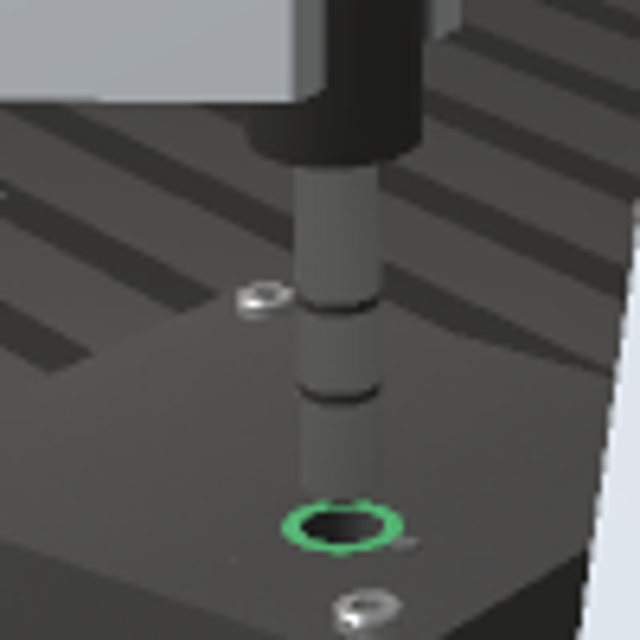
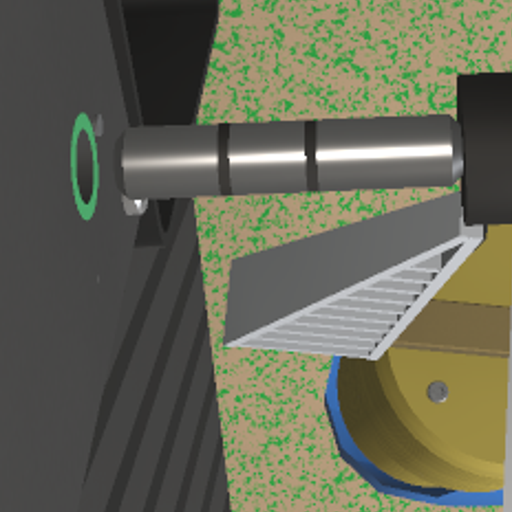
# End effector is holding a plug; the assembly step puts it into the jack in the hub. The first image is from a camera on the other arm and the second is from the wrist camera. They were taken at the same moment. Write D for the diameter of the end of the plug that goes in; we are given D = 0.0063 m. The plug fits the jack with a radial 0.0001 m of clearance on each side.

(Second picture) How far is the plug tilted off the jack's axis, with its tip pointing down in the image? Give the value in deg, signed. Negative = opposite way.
-1.3
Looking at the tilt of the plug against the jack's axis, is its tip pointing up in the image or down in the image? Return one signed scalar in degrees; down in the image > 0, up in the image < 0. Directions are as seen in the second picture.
-1.3
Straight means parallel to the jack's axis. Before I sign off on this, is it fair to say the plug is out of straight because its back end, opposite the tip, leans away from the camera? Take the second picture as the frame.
Yes
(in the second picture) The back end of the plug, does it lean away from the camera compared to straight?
Yes
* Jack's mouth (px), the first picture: (343, 526)
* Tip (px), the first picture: (342, 492)
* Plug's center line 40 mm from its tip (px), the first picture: (331, 8)
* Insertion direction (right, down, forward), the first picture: [0.00, 0.93, 0.38]
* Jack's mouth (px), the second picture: (84, 166)
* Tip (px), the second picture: (118, 164)
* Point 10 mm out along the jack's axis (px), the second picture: (198, 158)
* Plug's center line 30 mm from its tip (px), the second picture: (461, 149)
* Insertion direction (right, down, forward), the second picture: [-1.00, 0.07, 0.04]
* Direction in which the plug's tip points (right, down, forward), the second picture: [-1.00, 0.04, -0.01]
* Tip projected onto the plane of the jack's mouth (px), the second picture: (84, 166)
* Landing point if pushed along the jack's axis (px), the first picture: (343, 526)
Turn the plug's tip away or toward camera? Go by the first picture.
toward
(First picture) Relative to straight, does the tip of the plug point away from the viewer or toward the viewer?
away
